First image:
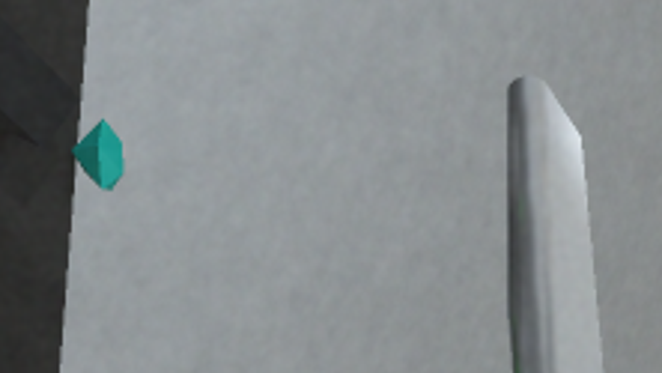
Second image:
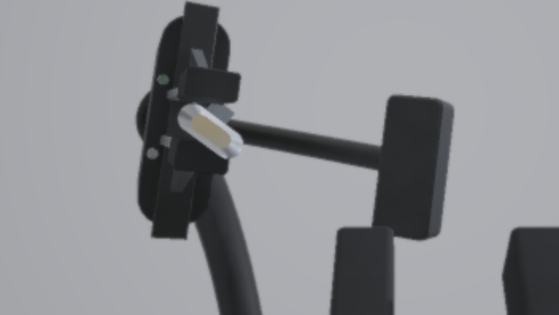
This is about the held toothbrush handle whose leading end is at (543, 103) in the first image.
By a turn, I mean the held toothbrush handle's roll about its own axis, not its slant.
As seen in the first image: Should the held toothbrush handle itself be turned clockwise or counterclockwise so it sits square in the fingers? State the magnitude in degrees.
clockwise, 30 degrees
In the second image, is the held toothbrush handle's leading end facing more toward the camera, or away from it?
toward
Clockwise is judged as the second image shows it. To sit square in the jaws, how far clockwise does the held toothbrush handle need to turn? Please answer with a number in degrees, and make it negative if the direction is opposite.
-30
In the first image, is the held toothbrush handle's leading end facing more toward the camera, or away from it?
away
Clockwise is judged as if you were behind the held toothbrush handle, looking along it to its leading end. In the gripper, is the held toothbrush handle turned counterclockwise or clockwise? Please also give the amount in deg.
counterclockwise, 30 degrees
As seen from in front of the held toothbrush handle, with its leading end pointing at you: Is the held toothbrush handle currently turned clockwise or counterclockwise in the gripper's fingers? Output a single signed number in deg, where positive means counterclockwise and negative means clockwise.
-30
